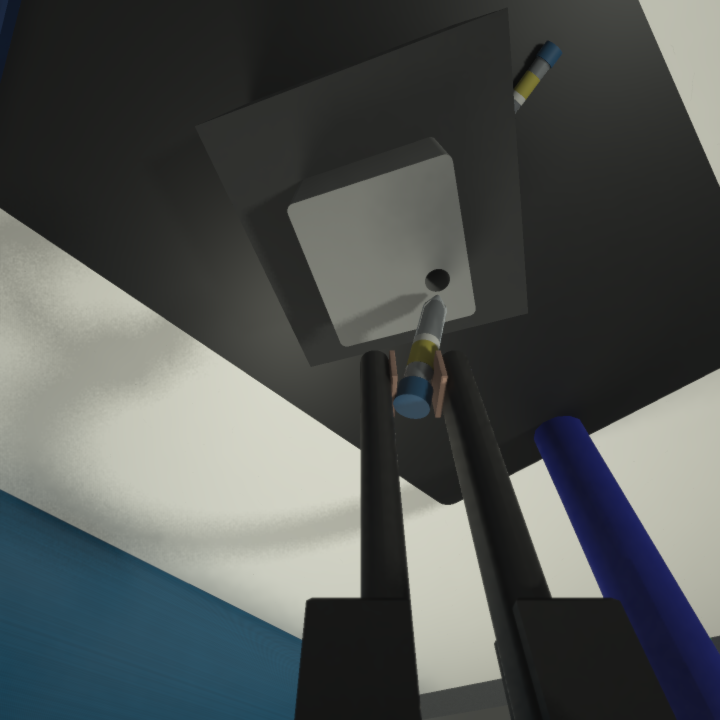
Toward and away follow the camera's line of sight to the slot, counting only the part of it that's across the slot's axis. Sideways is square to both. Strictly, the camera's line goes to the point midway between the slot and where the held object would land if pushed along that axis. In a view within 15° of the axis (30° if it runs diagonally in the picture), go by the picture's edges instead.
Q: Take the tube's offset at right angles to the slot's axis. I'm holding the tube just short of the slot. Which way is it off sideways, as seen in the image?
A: Left.

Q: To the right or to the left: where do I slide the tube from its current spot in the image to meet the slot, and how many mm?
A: To the right, 2 mm

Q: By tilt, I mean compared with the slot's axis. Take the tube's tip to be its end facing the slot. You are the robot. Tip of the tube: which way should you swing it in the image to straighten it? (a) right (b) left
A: b

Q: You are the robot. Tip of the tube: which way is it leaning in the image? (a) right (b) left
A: a

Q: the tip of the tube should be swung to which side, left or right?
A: left

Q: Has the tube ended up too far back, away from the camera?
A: Yes
